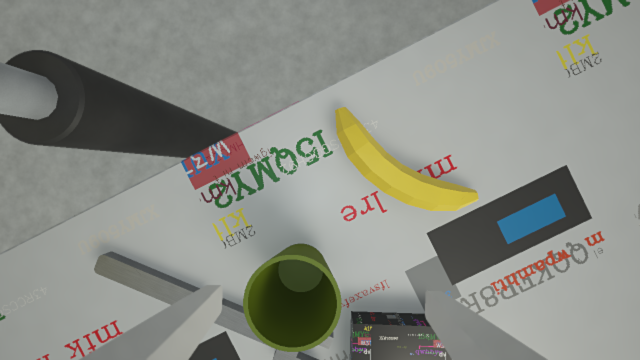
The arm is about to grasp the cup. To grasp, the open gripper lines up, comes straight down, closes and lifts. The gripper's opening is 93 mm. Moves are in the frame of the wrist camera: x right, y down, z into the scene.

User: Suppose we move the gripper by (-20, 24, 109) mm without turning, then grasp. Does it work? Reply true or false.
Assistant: true
